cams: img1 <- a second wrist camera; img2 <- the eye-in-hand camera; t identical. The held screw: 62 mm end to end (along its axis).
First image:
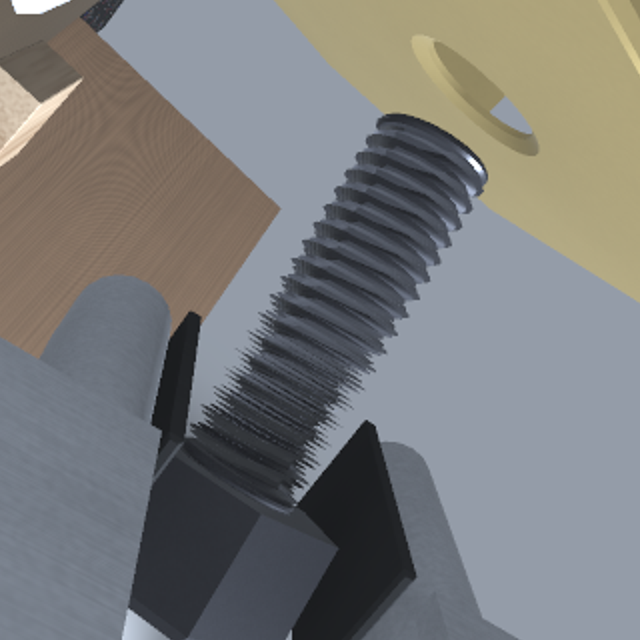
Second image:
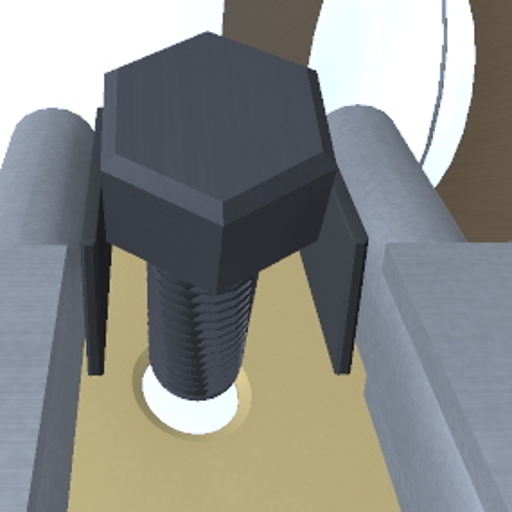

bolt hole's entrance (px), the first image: (473, 96)
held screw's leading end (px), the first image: (434, 147)
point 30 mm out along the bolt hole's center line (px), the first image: (306, 272)
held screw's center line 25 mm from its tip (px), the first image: (330, 319)
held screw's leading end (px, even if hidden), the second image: (195, 357)
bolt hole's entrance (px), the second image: (191, 385)
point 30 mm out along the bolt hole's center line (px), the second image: (228, 268)
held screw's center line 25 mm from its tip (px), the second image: (201, 281)
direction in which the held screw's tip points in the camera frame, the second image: [0.02, 0.67, 0.74]
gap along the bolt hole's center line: 7.8 mm
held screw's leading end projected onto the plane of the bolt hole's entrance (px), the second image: (186, 384)
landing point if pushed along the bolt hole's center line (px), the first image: (478, 101)

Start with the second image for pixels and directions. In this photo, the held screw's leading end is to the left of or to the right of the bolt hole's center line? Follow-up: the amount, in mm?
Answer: 0.8 mm left

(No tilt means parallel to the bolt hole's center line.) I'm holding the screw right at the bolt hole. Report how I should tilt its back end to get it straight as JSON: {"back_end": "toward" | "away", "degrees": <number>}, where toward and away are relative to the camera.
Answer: {"back_end": "away", "degrees": 14}

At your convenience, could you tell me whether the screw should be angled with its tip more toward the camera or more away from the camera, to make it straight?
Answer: Toward

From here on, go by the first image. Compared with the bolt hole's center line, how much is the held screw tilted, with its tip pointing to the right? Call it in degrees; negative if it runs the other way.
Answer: -12
